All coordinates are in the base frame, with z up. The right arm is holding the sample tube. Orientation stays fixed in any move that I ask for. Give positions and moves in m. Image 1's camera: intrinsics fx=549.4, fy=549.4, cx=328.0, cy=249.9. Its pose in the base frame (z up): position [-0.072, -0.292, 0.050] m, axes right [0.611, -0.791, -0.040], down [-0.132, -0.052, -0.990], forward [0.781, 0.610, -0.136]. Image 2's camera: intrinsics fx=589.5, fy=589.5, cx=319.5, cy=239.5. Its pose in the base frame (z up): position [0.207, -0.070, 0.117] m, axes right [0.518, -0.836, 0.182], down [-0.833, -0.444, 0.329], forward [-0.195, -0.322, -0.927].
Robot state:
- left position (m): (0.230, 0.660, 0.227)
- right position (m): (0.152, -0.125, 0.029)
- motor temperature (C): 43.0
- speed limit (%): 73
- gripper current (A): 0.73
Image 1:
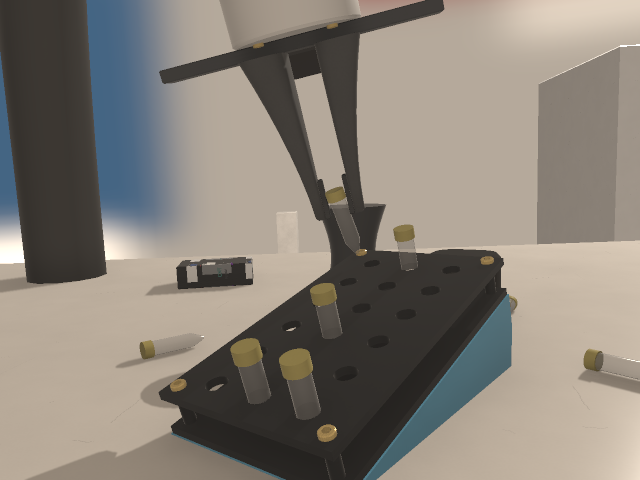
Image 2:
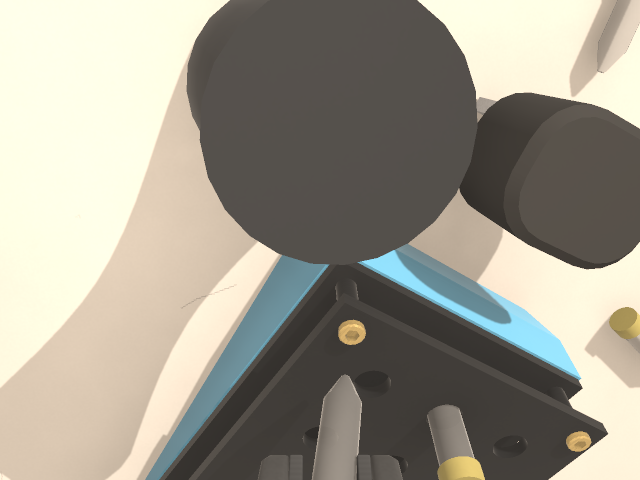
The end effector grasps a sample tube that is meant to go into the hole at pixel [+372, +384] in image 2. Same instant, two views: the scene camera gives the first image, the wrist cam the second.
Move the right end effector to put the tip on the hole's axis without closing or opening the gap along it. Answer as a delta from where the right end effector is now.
(-0.002, -0.009, -0.001)
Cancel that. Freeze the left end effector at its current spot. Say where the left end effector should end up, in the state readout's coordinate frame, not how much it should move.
(0.230, 0.660, 0.227)
